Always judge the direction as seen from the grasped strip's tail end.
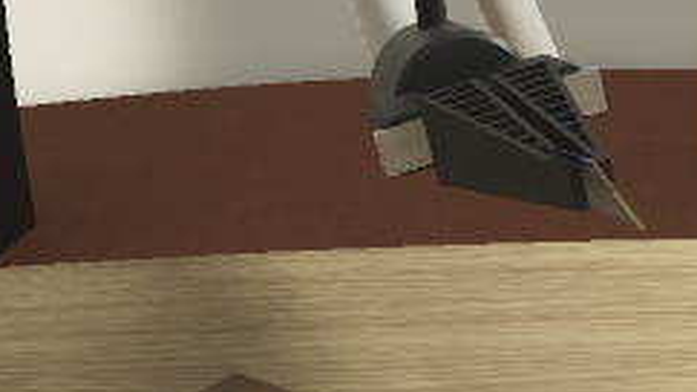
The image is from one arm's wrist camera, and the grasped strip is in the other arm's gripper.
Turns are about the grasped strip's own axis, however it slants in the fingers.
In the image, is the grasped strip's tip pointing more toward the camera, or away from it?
Toward
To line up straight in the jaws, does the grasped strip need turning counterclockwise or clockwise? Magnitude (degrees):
24 degrees counterclockwise
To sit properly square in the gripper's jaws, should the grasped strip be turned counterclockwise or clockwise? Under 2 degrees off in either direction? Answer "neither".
Counterclockwise
